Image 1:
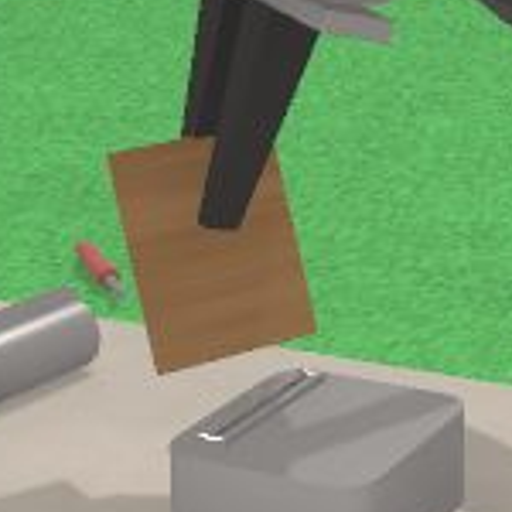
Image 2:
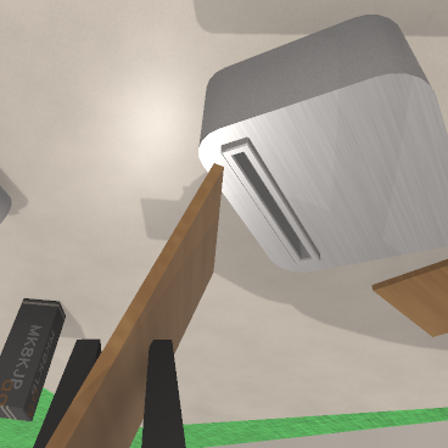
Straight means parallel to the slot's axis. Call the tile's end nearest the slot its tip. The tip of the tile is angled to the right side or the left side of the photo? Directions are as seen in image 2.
It is angled to the right side.
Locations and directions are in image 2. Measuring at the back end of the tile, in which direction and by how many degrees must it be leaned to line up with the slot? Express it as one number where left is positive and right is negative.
-20.3°
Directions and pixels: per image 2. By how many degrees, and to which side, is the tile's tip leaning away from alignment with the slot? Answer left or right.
20.3 degrees, right
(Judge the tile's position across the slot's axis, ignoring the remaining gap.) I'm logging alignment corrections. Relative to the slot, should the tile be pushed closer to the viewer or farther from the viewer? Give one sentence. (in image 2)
It should be pushed farther from the viewer.
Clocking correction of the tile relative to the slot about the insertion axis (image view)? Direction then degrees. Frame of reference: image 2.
CCW 30.5 deg
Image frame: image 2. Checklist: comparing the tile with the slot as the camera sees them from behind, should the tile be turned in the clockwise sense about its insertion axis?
No
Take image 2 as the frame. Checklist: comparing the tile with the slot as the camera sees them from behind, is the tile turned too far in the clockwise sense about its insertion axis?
Yes
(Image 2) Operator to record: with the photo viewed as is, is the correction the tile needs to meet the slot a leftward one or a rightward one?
Rightward
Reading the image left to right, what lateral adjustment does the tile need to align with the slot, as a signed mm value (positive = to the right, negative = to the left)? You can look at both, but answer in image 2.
+16.7 mm
